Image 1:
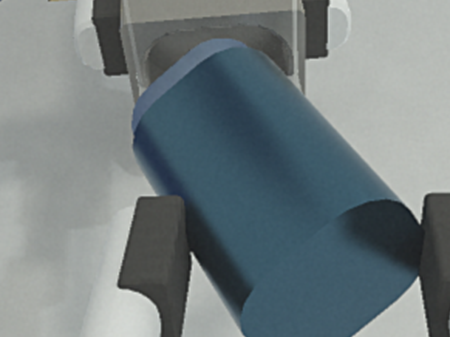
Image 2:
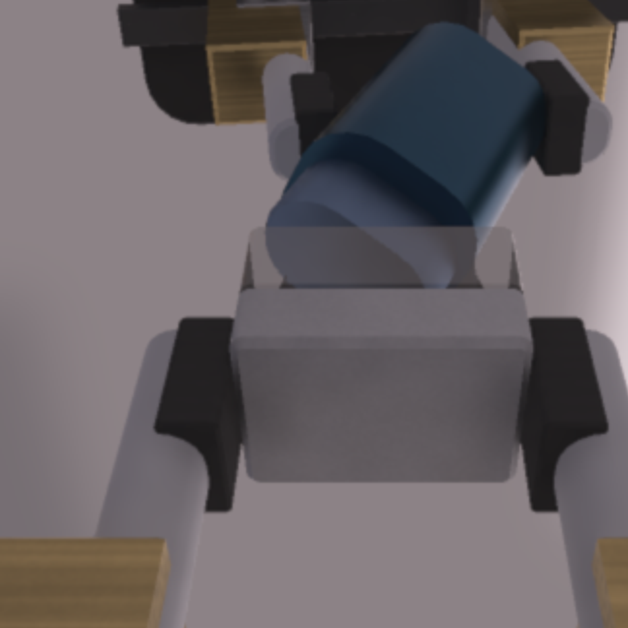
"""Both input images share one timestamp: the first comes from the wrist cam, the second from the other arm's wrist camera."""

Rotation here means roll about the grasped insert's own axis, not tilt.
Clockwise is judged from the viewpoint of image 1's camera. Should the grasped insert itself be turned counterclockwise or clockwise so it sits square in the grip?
Clockwise
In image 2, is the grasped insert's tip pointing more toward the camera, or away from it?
Toward
